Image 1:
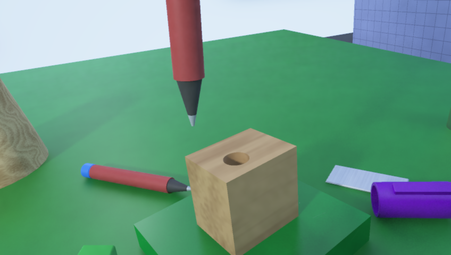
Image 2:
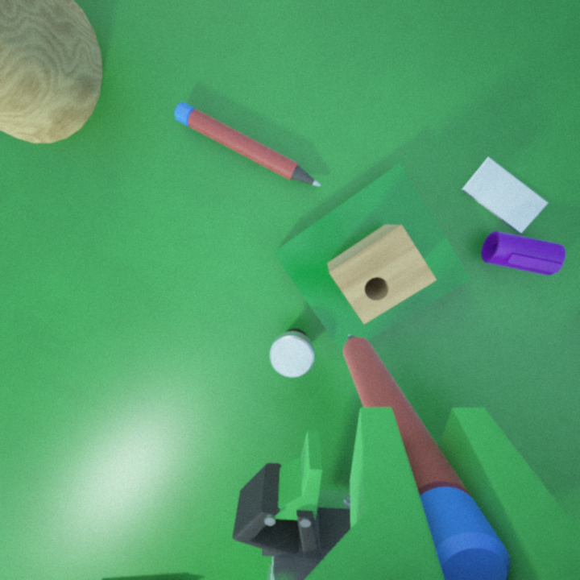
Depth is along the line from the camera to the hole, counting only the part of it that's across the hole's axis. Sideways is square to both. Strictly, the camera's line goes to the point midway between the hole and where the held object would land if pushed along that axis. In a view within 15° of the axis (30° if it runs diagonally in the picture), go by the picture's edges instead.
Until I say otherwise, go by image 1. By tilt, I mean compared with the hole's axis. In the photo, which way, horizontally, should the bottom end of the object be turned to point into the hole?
Right
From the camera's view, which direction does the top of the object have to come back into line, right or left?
Left
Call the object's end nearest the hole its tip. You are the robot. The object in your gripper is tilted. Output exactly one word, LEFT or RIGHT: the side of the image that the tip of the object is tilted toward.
LEFT
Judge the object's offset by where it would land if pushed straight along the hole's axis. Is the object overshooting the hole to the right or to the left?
left
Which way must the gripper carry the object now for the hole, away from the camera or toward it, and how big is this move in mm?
Away from the camera, 13.3 mm.
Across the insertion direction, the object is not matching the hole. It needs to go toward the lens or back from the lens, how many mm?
Back from the lens, 13.3 mm.
